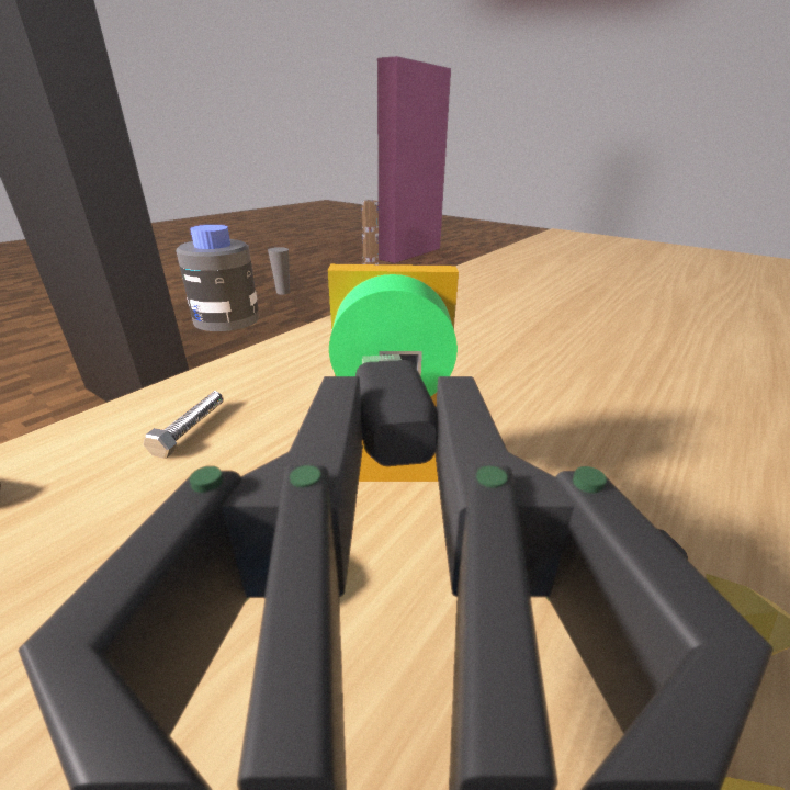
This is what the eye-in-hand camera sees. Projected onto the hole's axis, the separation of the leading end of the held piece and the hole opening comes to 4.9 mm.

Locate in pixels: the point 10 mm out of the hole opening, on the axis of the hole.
(400, 377)
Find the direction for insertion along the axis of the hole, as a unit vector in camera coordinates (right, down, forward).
[-0.02, -0.52, 0.85]
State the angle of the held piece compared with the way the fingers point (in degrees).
9.4°
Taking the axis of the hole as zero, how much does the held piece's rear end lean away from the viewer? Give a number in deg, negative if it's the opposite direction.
-5.5
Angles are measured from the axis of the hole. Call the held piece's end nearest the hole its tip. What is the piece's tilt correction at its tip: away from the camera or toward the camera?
The tip needs 5.5° toward the camera.
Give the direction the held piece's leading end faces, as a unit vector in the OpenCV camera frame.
[-0.15, -0.43, 0.89]
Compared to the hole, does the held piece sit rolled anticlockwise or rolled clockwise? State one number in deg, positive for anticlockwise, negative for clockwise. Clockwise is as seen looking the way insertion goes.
0.8
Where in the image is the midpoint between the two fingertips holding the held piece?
(398, 414)
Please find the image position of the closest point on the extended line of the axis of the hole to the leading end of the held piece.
(400, 370)
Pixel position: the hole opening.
(400, 363)
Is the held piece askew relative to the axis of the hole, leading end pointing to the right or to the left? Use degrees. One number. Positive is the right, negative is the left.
-7.4
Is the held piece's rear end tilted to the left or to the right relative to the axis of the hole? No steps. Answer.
right
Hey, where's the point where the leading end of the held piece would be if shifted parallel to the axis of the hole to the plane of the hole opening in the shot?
(381, 358)
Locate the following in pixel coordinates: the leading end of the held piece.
(380, 364)
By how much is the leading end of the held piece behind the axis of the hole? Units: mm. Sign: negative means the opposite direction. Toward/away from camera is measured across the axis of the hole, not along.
-2
